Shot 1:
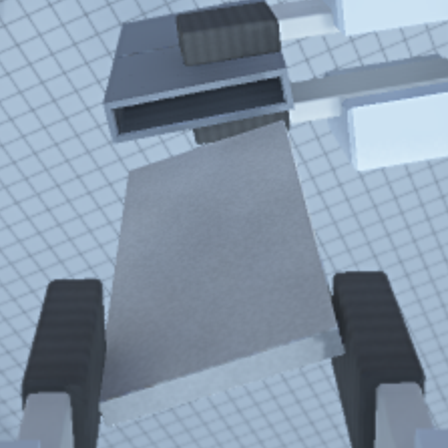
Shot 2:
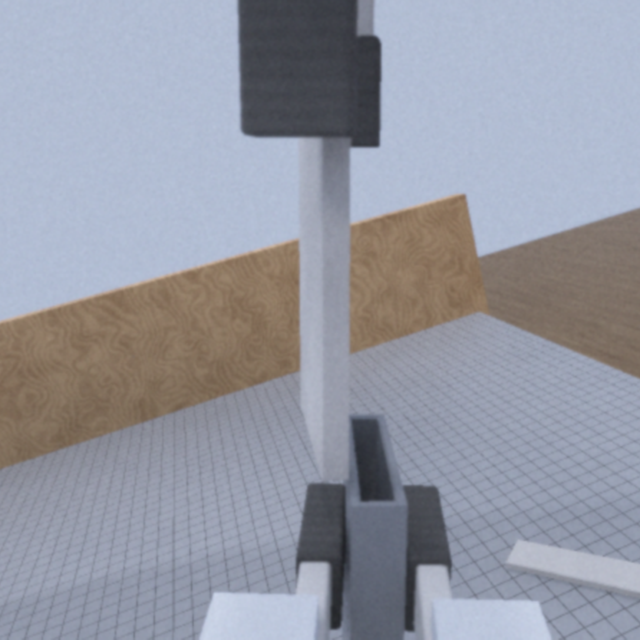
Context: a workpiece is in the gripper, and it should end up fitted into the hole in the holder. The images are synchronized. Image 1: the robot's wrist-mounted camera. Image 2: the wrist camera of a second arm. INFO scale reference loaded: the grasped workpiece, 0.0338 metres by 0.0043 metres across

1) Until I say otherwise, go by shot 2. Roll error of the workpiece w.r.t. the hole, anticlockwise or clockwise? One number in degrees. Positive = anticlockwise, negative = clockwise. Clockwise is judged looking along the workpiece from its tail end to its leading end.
8

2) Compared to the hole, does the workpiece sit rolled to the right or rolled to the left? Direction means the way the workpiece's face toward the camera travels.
Right
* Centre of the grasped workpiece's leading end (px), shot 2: [321, 438]
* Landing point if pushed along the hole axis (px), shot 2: [321, 453]
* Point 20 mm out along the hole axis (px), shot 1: [200, 148]
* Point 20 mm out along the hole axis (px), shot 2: [371, 353]
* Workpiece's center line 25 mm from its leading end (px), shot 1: [212, 216]
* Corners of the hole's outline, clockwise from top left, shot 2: [351, 417], [377, 416], [395, 499], [360, 500]
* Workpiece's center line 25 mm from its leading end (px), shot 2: [321, 311]

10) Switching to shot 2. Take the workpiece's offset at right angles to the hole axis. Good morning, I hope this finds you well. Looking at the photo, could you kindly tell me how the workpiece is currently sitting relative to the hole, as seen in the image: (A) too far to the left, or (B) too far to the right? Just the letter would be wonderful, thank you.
A

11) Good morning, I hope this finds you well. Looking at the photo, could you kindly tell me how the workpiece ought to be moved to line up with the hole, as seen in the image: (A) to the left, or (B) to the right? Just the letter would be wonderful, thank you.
B

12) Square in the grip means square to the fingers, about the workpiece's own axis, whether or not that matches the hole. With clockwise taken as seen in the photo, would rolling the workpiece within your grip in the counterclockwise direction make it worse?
Yes

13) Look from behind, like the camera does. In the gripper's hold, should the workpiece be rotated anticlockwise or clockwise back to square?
It should be rotated clockwise by 18 degrees.
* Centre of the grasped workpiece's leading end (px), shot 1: [208, 154]
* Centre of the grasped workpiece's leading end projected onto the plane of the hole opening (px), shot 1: [208, 147]

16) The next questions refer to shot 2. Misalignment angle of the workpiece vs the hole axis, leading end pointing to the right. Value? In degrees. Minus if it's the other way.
0

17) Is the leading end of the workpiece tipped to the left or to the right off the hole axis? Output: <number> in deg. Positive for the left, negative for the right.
0
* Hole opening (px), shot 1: [199, 106]
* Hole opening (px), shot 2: [370, 452]

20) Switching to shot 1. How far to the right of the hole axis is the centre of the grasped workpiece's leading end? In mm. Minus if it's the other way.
1.6

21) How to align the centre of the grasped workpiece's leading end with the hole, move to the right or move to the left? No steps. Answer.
Left
